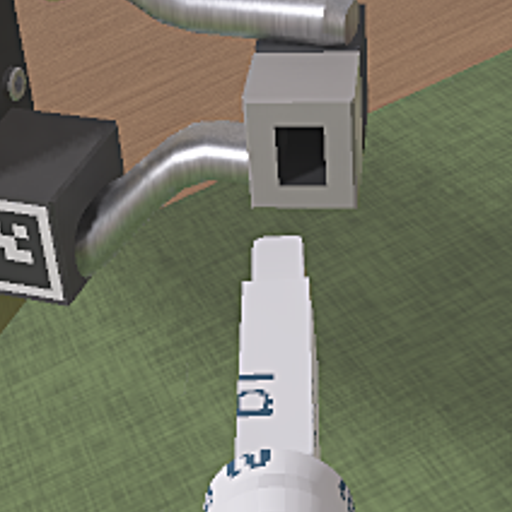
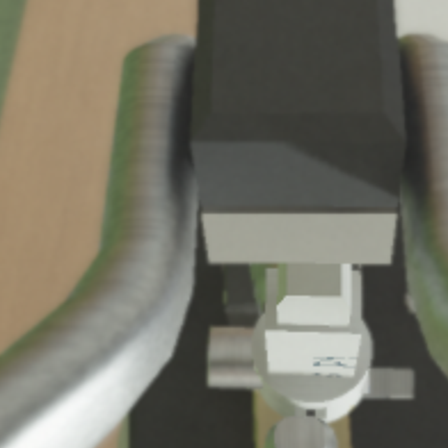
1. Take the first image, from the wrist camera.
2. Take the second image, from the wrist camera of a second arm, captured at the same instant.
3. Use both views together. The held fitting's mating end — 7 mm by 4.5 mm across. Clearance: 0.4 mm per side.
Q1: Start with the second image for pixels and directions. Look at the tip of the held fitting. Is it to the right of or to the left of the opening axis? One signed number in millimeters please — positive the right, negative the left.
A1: 1.4
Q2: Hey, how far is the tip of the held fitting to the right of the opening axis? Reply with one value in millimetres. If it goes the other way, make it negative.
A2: 1.4
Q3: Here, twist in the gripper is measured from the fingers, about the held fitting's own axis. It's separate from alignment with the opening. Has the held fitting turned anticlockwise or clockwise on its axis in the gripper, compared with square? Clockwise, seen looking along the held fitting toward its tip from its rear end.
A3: anticlockwise
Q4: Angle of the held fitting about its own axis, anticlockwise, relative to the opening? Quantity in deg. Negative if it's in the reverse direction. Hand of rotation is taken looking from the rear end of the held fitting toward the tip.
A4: 1.5
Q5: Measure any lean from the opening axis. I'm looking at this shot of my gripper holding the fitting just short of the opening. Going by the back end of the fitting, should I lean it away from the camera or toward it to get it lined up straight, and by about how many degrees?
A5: Toward the camera, 5.8°
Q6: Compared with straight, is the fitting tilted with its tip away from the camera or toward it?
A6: It's tilted with its tip toward the camera.
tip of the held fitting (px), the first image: (280, 258)
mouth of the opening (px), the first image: (300, 156)
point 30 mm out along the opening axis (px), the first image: (270, 335)
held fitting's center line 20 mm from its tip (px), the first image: (280, 401)
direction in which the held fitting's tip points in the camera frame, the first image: [0.04, -0.58, 0.82]
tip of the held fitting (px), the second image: (314, 277)
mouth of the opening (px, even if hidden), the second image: (298, 190)
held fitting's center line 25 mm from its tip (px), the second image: (311, 333)
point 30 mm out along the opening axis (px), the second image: (300, 312)
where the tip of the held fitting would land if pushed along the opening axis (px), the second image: (315, 190)
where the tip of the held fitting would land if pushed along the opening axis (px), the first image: (300, 145)
